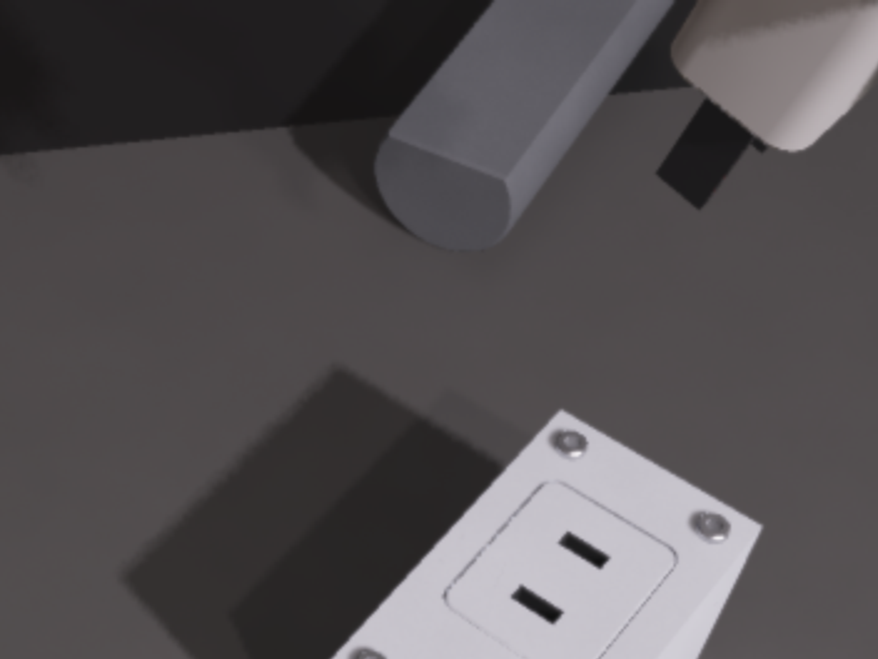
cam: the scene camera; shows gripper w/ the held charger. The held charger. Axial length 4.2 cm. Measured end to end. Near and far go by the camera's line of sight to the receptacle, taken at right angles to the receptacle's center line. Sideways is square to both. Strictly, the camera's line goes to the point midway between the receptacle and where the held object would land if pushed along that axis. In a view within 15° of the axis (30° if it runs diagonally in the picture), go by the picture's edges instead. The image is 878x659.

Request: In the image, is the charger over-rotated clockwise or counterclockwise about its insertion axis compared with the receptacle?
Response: clockwise
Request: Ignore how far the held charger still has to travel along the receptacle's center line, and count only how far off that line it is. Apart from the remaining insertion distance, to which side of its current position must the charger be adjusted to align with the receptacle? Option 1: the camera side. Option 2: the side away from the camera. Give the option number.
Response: 1
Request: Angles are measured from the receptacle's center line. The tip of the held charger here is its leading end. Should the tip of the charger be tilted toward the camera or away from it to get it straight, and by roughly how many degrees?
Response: Toward the camera, 3°
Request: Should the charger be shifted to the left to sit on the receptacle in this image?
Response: Yes
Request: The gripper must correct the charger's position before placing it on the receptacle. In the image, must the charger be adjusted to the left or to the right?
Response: To the left
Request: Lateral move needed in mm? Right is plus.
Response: -2 mm
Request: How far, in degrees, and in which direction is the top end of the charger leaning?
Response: 14° to the right
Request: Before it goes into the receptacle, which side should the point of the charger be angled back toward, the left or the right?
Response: It should be angled back toward the right.
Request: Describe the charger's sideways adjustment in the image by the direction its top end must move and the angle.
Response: Left, 14°
